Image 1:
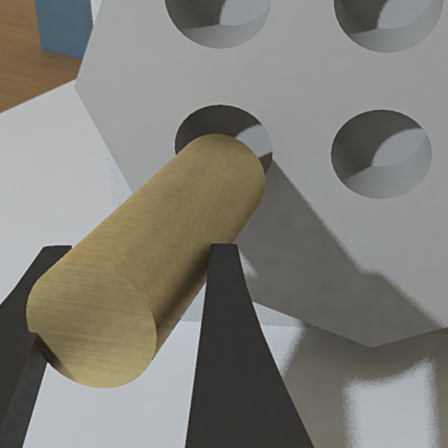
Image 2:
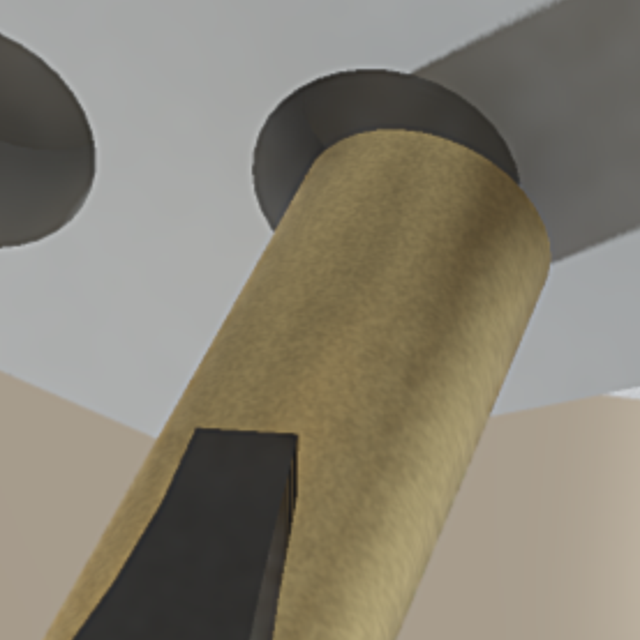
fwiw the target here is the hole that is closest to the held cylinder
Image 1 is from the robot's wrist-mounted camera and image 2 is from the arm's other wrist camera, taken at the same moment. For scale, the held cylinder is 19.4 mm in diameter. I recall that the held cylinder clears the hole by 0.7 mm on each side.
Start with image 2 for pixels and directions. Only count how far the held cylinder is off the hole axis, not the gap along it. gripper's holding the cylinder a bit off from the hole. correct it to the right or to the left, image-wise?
to the left
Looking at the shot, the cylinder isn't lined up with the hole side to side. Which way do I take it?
Left
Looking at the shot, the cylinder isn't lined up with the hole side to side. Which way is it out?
Right
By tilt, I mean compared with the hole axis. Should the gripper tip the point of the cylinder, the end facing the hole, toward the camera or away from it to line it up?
Away from it
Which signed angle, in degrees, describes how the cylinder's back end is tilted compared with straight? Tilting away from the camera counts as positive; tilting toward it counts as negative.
+10°
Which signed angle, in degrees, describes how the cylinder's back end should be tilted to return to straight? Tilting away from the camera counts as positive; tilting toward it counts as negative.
-10°
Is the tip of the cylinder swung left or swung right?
It's swung right.
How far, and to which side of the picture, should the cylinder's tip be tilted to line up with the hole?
6° to the left
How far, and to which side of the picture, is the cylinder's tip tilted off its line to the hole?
6° to the right
